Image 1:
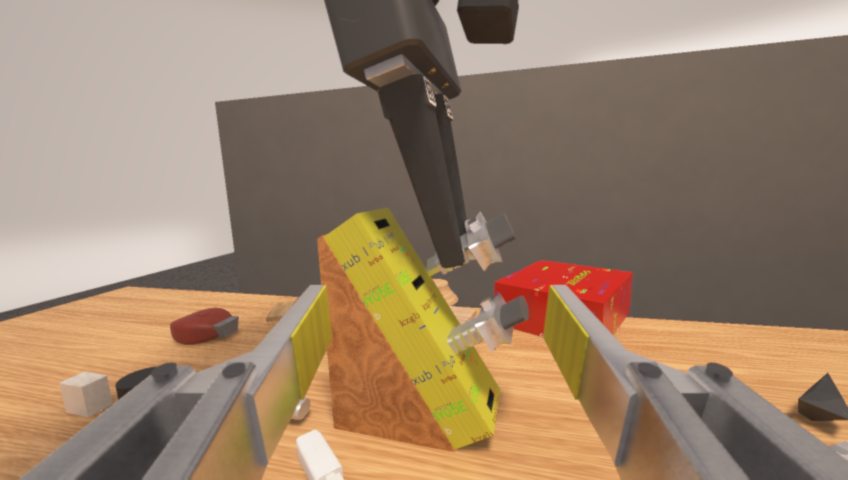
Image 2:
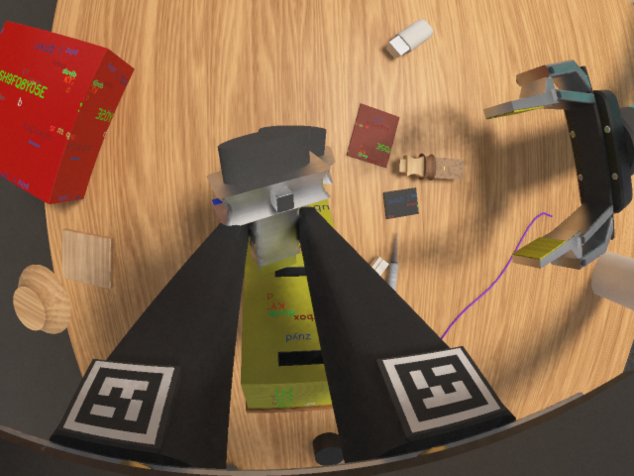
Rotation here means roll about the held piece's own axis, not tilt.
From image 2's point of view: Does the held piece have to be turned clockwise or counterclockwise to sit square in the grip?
Clockwise
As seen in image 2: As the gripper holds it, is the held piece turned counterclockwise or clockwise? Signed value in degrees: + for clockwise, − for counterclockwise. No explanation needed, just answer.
-22
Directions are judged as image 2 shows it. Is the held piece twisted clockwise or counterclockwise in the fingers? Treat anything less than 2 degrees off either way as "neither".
Counterclockwise
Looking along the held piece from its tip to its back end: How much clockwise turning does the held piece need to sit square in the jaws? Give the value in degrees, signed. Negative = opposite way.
-22
